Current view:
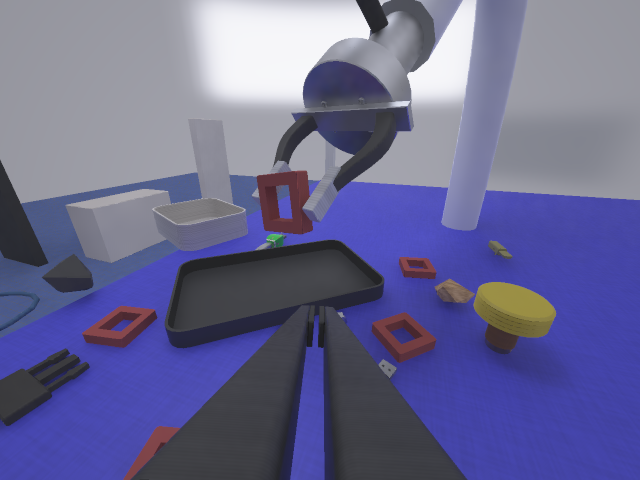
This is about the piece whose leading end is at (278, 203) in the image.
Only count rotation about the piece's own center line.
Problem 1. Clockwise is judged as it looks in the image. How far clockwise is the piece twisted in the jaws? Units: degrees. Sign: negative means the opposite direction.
-10

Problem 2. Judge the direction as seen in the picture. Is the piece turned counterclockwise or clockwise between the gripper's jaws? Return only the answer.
Counterclockwise

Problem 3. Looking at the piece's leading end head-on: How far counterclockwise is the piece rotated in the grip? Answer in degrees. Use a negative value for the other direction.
10
